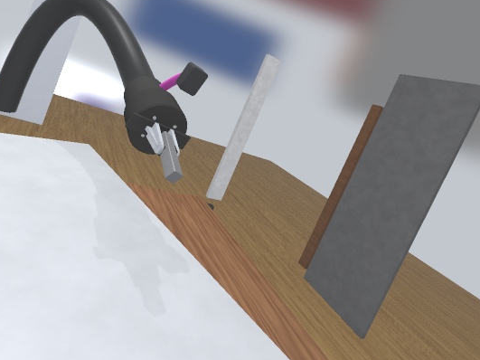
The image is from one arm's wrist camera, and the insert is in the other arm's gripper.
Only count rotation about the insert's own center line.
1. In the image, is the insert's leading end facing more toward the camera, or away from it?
Toward
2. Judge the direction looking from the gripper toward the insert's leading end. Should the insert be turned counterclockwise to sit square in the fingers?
No
